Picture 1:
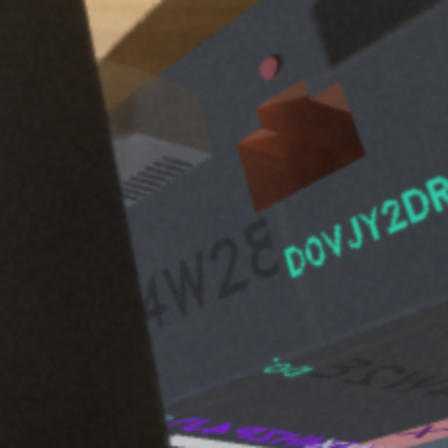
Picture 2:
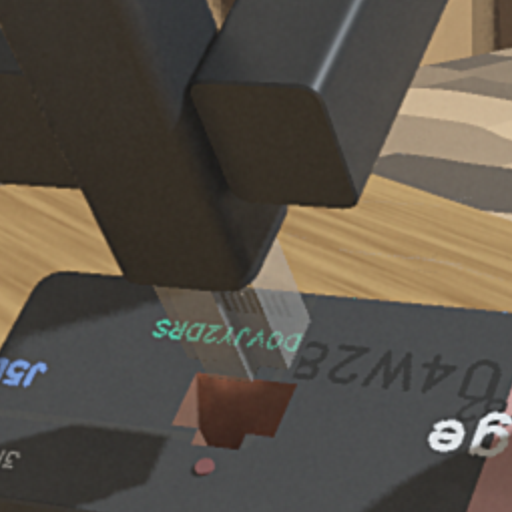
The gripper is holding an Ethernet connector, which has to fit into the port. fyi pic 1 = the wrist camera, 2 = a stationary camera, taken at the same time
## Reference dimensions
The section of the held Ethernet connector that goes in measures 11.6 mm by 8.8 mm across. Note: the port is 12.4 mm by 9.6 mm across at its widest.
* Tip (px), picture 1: (161, 151)
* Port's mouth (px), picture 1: (296, 149)
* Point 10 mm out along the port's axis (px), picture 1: (213, 124)
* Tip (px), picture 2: (249, 340)
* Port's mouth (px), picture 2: (234, 404)
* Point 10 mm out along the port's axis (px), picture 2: (206, 345)
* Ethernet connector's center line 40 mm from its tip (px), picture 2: (122, 53)
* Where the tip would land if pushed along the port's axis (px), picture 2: (279, 407)
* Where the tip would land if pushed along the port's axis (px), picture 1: (253, 176)
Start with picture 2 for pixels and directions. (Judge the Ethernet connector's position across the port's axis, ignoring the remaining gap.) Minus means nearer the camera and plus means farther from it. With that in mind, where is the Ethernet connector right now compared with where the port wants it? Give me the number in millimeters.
-3 mm
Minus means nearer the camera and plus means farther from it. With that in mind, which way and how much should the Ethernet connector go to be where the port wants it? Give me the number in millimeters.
+3 mm
